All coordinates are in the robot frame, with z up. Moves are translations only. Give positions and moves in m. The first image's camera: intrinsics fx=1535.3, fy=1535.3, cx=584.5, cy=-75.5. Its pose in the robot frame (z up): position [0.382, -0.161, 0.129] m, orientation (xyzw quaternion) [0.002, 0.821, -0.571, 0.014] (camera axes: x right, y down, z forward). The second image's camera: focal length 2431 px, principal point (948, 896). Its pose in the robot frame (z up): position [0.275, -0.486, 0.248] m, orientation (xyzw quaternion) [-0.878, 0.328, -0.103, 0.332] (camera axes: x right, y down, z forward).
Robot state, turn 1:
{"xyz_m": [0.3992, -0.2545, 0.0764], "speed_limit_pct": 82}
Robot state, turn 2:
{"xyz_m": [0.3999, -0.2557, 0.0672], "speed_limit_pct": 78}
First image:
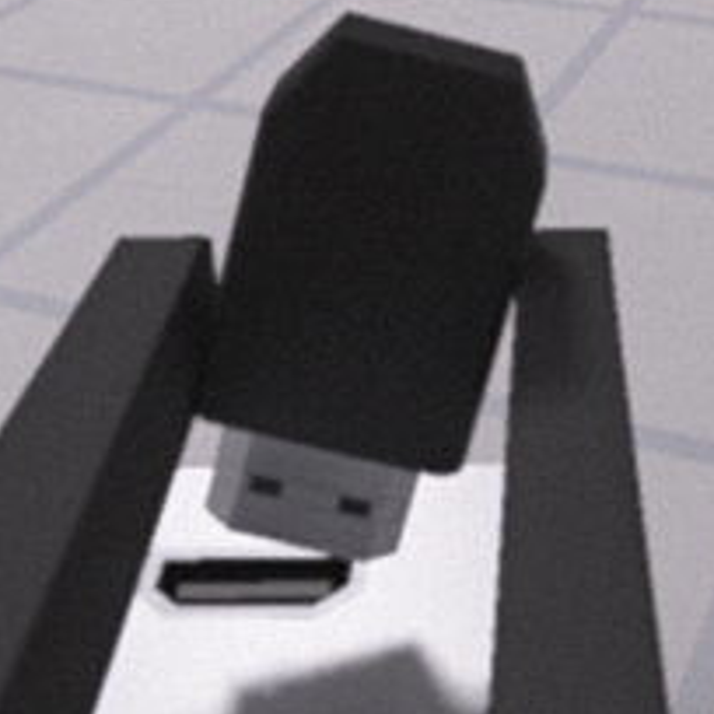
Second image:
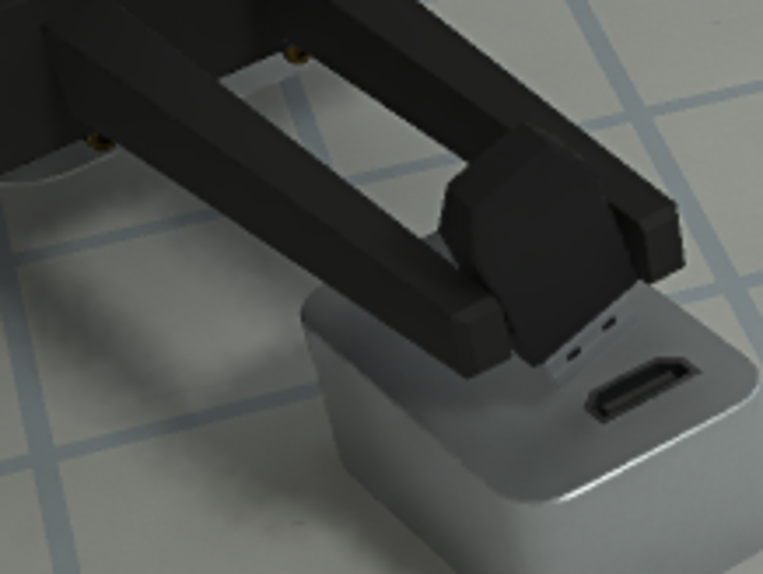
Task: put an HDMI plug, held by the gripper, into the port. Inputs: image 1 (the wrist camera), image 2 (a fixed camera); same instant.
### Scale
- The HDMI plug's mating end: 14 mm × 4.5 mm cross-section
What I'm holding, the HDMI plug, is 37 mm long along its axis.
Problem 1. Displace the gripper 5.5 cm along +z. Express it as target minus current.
[0.0000, 0.0000, 0.0550]
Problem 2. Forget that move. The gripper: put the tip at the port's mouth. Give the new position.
[0.4046, -0.2583, 0.0602]
